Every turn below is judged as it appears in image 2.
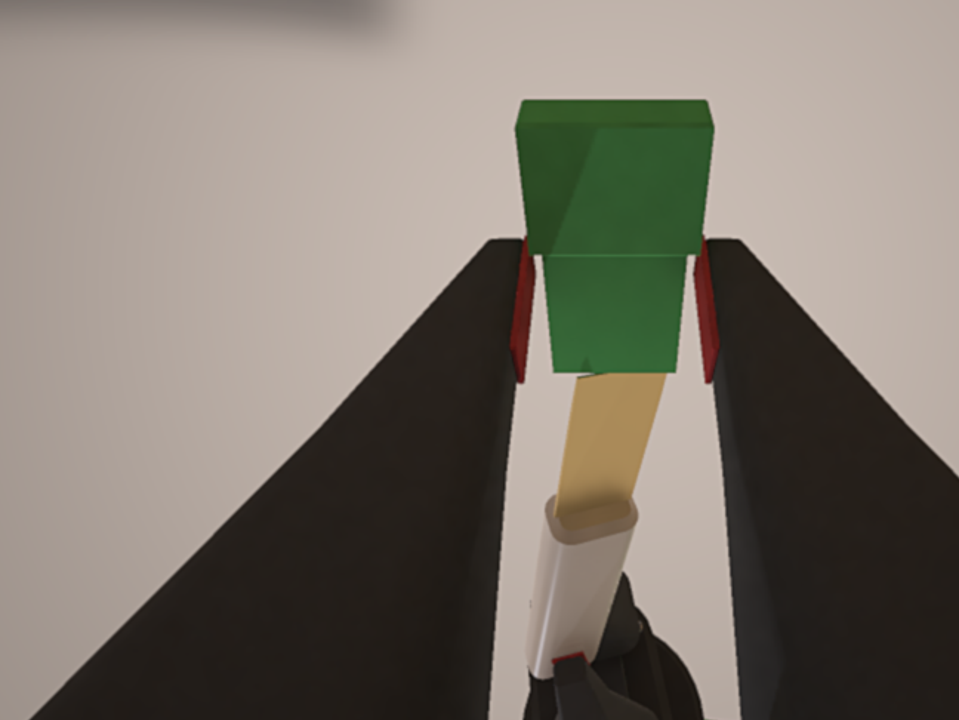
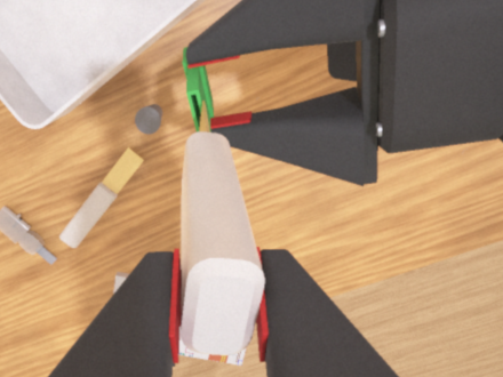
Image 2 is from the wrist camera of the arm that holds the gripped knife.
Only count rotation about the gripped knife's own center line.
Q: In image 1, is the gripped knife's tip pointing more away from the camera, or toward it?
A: Toward
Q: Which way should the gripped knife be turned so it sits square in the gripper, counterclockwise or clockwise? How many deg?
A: Counterclockwise, 9°
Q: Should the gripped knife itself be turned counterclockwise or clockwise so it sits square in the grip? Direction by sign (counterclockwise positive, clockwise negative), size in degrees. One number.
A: 9
